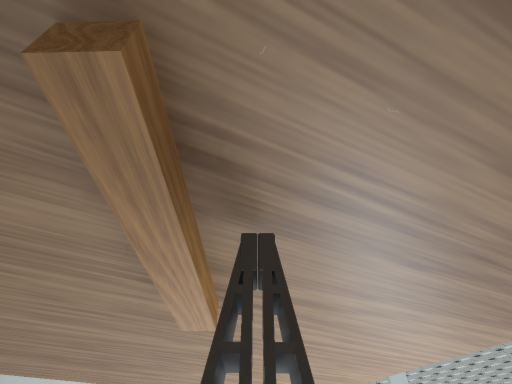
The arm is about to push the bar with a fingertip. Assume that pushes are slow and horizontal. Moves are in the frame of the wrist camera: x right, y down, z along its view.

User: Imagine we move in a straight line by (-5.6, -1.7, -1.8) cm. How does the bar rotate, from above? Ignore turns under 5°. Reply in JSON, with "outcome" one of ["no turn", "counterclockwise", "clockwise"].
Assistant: {"outcome": "counterclockwise"}

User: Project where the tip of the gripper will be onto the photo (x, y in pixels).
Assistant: (96, 203)

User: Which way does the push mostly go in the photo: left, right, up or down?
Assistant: left

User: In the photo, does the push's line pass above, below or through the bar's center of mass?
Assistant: Above it

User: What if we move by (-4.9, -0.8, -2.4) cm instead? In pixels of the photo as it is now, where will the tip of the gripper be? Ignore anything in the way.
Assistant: (106, 231)
